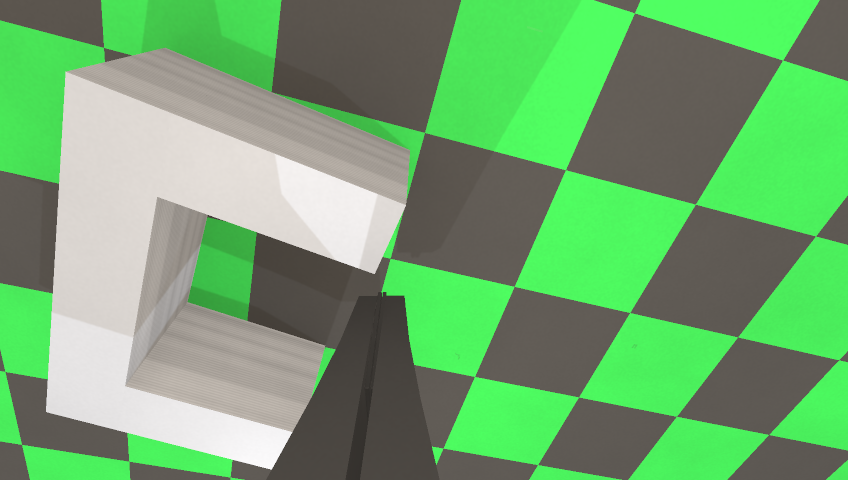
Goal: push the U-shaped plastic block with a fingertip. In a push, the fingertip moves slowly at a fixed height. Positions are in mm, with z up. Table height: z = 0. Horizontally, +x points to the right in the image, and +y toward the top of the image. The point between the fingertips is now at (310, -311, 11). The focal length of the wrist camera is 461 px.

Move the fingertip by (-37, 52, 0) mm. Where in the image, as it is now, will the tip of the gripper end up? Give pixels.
(179, 107)

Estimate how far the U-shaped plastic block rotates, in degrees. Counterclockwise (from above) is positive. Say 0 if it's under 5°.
34

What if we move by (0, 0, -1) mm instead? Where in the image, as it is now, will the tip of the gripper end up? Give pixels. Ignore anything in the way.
(384, 316)

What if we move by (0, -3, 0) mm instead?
(384, 330)

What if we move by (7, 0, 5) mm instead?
(413, 332)

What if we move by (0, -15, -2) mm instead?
(386, 360)
